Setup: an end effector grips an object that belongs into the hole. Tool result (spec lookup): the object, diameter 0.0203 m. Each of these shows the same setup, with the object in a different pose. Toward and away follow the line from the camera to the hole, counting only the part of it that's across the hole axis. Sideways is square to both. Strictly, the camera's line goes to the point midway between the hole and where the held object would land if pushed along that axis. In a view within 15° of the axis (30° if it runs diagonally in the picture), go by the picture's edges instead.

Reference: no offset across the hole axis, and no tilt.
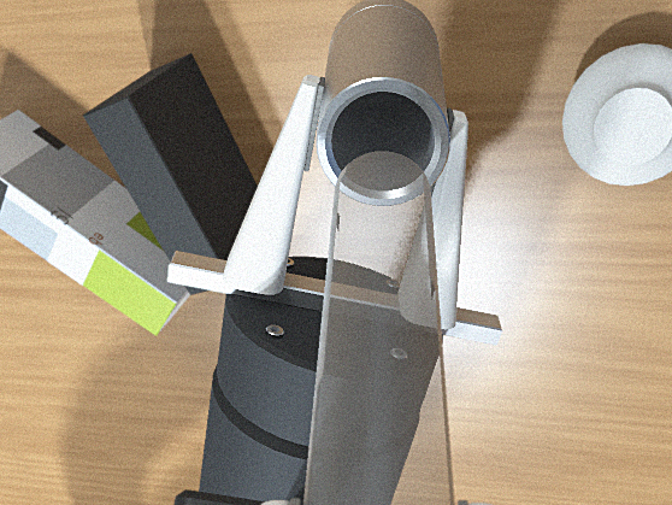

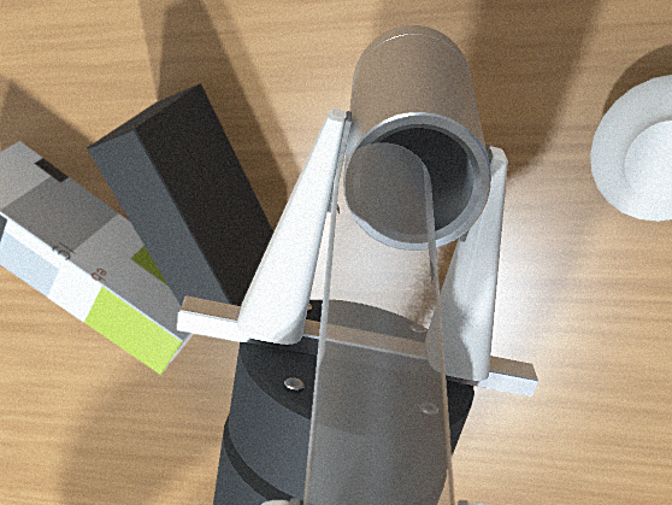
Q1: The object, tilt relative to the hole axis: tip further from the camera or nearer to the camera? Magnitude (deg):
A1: 3° nearer
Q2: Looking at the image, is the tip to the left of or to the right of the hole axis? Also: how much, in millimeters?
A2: 7.2 mm left
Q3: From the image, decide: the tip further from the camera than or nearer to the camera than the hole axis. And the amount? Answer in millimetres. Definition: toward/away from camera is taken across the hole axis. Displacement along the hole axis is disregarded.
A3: 0.8 mm nearer
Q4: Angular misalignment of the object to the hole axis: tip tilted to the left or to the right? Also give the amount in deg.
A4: 0°
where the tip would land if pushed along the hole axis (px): [382, 185]

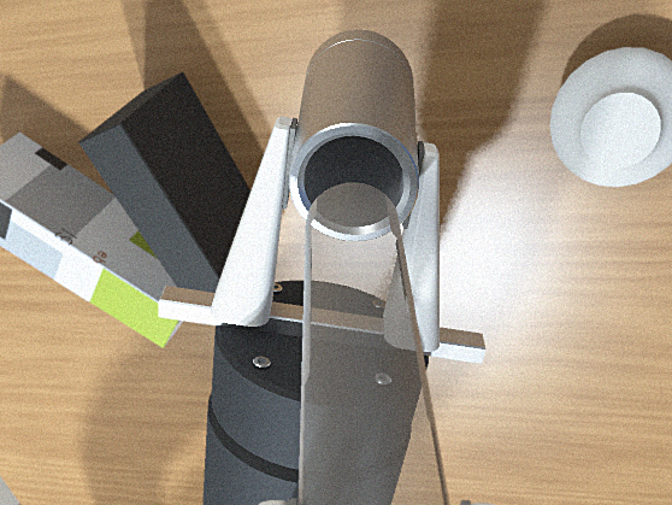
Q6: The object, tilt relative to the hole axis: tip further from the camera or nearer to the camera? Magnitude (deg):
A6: 7° further
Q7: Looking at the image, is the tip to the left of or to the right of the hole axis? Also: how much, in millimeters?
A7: 0.2 mm right
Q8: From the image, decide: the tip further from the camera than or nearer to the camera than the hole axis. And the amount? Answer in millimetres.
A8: 2.5 mm nearer
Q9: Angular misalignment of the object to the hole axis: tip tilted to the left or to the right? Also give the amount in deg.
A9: 3° left
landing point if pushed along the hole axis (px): [355, 177]

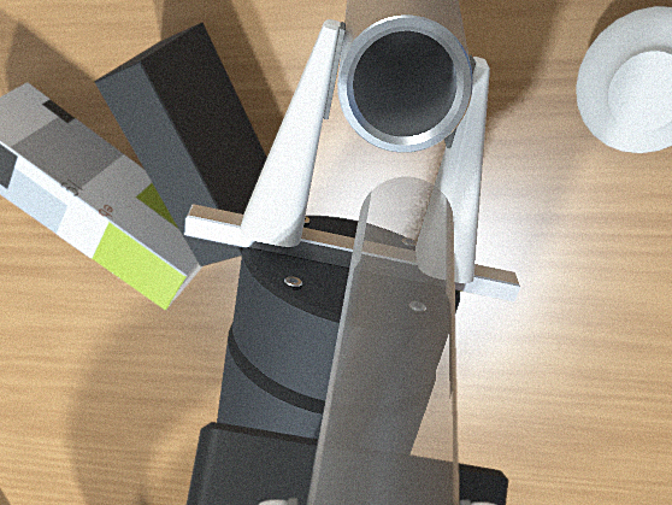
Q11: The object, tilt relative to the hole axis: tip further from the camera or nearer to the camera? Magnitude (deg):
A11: 4° further
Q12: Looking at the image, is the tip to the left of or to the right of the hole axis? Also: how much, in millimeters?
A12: 0.7 mm left
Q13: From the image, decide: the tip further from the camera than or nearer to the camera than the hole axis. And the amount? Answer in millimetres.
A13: 15.4 mm further
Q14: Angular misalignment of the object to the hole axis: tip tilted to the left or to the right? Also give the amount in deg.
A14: 3° right
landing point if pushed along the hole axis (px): [404, 153]

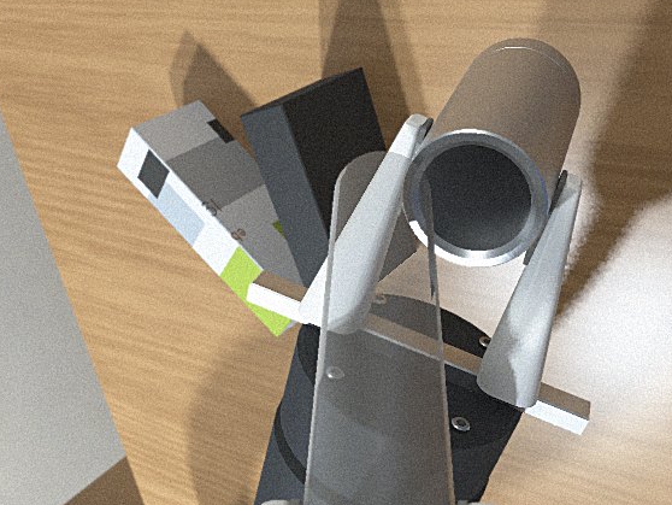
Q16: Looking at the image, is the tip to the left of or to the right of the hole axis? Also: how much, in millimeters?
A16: 17.3 mm left
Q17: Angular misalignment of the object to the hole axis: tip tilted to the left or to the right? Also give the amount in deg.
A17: 16° left
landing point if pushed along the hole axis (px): [386, 188]
